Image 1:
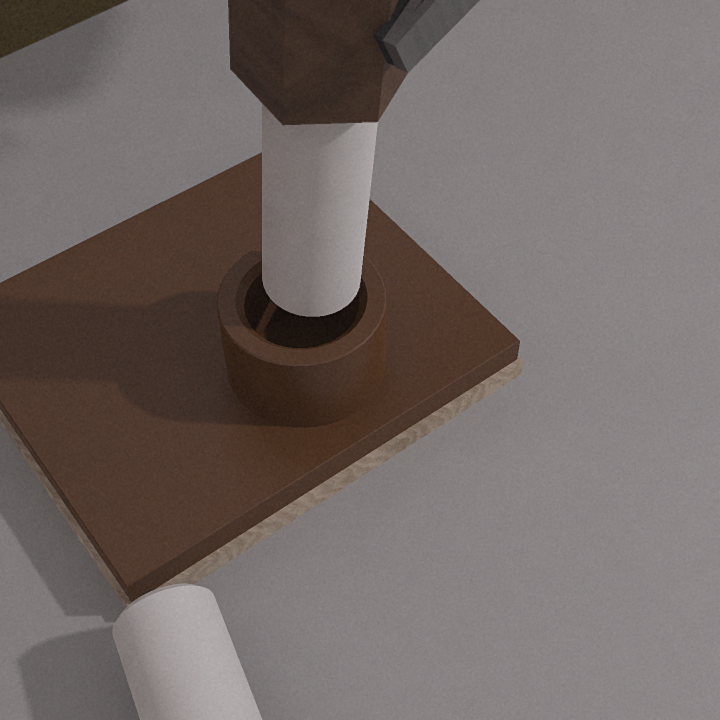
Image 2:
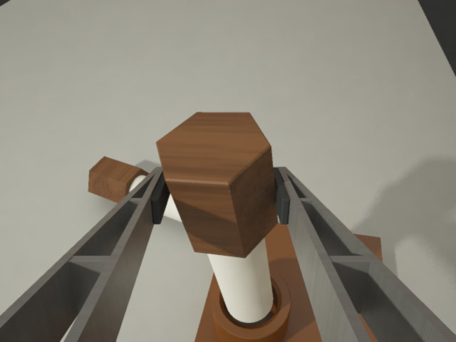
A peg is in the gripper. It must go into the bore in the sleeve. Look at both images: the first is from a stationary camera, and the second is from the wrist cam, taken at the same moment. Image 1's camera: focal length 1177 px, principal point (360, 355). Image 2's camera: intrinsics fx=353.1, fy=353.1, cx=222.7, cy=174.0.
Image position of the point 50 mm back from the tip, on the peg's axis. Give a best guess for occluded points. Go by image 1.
(318, 137)

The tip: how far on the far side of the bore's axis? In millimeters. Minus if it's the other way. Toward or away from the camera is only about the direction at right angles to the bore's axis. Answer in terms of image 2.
-3.3

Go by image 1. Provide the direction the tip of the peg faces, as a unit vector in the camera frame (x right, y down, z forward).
[-0.07, 0.56, 0.82]

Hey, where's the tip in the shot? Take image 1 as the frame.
(311, 281)

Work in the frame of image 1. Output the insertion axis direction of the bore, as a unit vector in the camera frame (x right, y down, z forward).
[0.01, 0.61, 0.79]

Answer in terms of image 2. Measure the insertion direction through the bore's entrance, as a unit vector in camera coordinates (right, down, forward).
[0.07, 0.71, 0.71]

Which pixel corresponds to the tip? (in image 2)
(249, 300)

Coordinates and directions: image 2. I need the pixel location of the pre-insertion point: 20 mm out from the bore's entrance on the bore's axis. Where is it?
(249, 278)

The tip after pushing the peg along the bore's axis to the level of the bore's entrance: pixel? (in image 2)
(249, 303)

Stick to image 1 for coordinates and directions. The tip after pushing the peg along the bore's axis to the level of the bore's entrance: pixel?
(311, 290)

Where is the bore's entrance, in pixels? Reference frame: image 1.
(301, 297)

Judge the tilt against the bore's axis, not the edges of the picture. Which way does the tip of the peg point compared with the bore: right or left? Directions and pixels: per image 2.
Right

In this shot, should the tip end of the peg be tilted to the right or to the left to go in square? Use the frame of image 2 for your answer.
It should be tilted to the left.

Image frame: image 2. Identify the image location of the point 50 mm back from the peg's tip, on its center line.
(236, 246)

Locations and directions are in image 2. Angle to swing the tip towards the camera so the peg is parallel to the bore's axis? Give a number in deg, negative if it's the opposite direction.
0

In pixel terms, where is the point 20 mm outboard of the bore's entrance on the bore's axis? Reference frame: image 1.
(297, 242)

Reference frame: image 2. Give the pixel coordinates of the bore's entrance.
(250, 297)

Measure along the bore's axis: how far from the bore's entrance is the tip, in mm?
3.5 mm

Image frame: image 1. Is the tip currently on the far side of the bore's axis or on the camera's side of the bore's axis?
far side
